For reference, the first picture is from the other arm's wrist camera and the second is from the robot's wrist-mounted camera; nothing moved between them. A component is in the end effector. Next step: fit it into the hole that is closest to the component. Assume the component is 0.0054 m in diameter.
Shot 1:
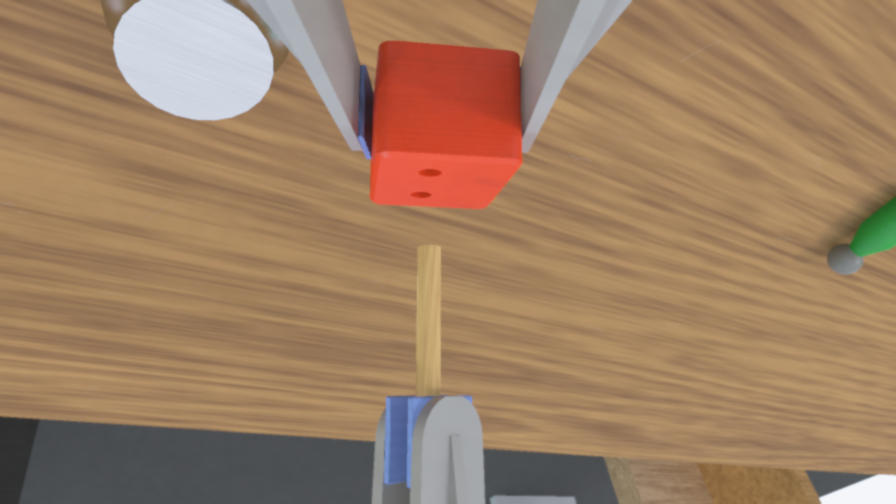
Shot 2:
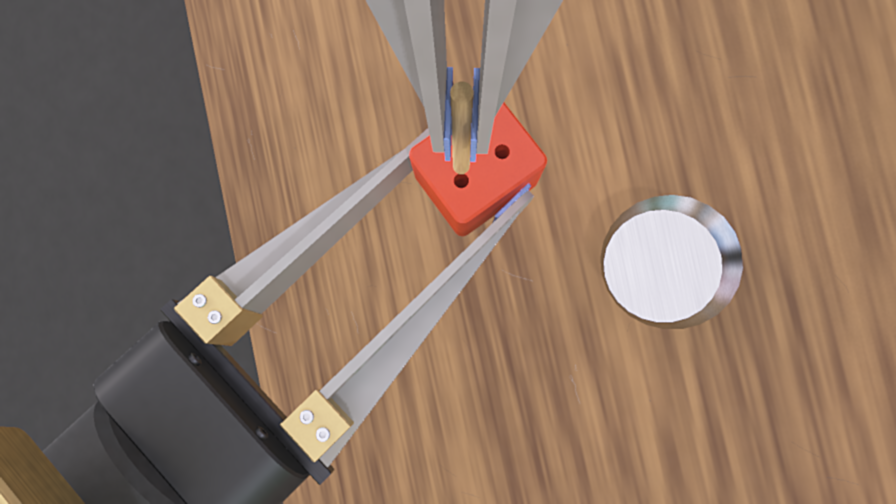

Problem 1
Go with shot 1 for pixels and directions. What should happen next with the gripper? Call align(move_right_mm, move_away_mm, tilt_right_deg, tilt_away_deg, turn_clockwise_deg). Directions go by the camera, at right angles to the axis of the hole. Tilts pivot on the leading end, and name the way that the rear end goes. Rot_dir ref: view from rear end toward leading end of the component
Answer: align(0.0, 0.0, 0, 0, 0)
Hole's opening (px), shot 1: (430, 172)
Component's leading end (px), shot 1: (429, 247)
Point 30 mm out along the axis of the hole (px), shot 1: (428, 298)
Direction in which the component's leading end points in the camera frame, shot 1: [0.01, -0.98, 0.21]
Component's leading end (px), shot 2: (461, 166)
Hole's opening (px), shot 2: (461, 180)
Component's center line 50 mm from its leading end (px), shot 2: (461, 108)
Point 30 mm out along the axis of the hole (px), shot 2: (461, 155)
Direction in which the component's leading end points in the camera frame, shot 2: [0.03, 0.16, 0.99]
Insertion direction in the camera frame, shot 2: [0.03, 0.16, 0.99]
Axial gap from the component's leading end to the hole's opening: 18.1 mm
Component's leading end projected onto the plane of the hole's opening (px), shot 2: (461, 180)
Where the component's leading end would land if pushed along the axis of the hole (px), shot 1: (430, 172)
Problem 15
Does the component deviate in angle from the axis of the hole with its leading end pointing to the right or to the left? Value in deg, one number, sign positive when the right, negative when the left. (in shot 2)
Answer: 0
